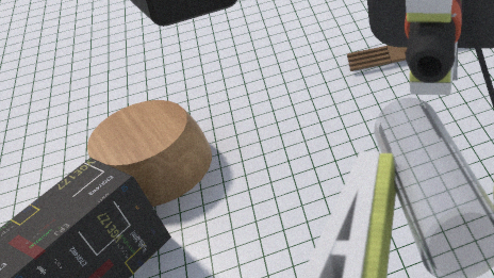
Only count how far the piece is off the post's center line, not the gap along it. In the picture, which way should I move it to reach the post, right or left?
right
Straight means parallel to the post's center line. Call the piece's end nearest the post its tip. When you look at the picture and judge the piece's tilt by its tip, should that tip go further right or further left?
The tip should go further right.
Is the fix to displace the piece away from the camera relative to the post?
No
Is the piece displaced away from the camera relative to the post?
Yes
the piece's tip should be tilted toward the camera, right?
yes
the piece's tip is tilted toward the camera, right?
no
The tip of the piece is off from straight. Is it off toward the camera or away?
away
